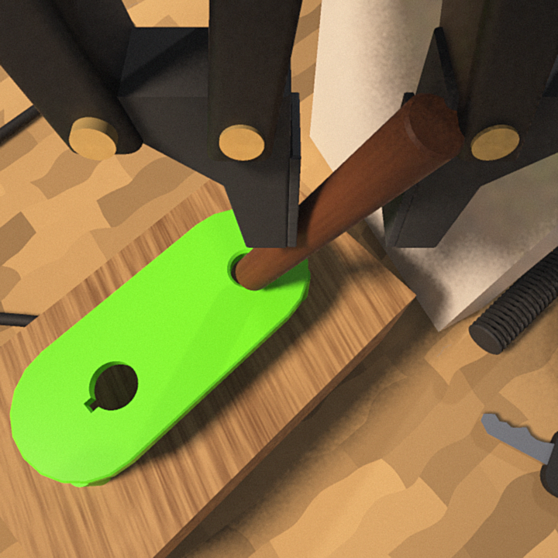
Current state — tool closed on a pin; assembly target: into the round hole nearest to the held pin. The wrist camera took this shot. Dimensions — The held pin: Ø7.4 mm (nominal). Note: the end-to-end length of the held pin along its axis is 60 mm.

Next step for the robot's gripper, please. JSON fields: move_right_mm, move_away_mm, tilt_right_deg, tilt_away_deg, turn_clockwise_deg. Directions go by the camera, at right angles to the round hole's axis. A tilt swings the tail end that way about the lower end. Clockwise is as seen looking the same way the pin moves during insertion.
{"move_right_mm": -0.8, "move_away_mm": 2.5, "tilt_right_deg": -19, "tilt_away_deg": 9, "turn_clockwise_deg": 0}
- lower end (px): (252, 273)
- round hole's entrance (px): (247, 268)
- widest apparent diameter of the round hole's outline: 36 px
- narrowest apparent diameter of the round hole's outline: 33 px
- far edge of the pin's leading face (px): (251, 256)
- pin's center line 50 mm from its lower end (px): (383, 167)
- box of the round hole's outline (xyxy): [229, 251, 265, 285]
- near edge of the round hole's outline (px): (250, 285)
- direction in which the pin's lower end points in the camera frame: [-0.35, 0.24, 0.91]
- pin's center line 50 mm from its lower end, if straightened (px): (232, 116)
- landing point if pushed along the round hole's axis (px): (253, 278)
